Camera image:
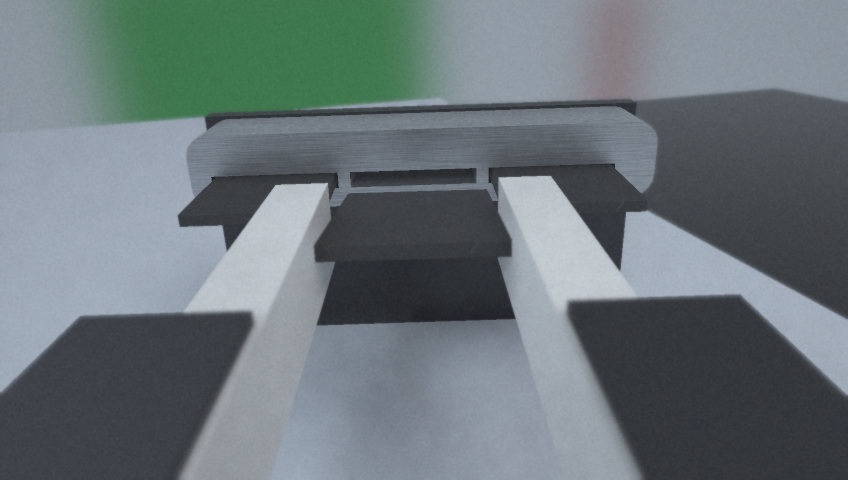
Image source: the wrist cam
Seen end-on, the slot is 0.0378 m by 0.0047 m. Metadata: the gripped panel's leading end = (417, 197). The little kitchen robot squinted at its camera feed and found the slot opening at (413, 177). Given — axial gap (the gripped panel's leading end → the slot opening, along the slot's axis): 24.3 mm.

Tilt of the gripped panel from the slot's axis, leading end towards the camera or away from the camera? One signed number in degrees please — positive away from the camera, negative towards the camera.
8
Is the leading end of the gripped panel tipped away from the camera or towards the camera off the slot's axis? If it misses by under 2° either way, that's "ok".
Away
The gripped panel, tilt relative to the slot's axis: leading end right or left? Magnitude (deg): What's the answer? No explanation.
1° right
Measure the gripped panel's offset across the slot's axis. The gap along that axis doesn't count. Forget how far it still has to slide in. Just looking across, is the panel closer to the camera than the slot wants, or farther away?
closer
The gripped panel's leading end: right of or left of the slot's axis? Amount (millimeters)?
1 mm right
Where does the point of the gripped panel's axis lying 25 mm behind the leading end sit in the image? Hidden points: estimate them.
(415, 218)
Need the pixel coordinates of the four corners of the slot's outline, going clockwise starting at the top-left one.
(349, 172), (476, 168), (476, 183), (350, 187)
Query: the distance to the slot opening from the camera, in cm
18.9 cm
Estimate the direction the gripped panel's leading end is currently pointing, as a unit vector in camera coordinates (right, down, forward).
[0.01, -0.26, 0.97]
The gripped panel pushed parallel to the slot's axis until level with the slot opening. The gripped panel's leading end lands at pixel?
(417, 171)
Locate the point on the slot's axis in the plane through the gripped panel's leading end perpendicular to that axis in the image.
(412, 204)
